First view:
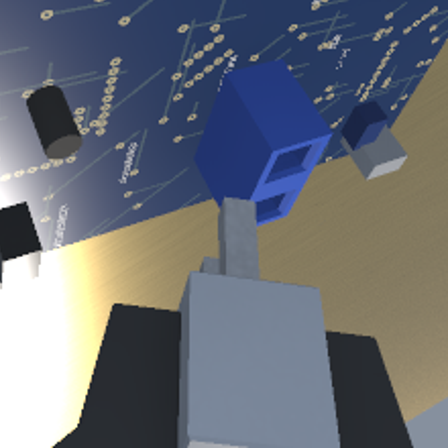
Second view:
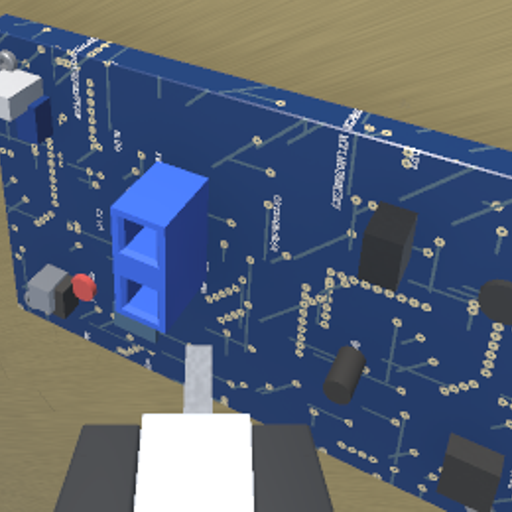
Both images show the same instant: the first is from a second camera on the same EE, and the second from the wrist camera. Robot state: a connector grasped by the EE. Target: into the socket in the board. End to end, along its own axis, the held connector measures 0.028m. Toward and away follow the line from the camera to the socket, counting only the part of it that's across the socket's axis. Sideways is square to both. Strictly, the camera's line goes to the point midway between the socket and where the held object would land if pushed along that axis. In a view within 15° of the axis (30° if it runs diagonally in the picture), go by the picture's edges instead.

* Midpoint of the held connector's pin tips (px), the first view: (225, 238)
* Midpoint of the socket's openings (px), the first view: (280, 186)
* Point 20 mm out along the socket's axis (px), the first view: (360, 321)
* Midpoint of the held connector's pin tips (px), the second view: (199, 380)
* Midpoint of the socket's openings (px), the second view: (138, 272)
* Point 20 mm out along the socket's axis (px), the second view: (57, 365)
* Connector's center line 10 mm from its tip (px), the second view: (198, 448)
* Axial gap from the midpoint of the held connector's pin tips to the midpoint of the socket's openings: 7.4 mm
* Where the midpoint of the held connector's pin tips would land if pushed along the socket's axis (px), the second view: (223, 344)
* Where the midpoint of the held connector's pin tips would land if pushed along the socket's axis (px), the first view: (198, 186)
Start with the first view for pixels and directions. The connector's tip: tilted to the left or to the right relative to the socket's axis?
Right
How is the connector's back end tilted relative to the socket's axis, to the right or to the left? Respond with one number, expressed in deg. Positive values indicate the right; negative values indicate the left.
-21
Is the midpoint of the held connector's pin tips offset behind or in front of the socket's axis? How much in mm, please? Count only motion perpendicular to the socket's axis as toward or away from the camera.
13.8 mm in front
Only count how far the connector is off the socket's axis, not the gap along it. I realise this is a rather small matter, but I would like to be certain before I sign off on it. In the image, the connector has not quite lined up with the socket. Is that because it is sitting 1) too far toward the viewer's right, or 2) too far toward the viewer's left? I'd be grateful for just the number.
2
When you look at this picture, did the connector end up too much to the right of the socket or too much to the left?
left
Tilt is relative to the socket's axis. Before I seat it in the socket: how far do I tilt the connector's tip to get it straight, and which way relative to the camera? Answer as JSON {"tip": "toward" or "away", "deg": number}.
{"tip": "toward", "deg": 19}
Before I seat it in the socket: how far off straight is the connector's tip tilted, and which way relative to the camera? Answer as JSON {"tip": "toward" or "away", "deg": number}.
{"tip": "away", "deg": 19}
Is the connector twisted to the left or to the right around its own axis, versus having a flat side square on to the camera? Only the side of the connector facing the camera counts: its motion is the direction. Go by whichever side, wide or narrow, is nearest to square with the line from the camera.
Right
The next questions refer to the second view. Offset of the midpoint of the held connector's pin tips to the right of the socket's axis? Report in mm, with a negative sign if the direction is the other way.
16.8
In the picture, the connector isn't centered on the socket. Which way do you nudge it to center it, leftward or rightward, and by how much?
Leftward, 16.8 mm
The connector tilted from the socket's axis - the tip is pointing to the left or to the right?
Left
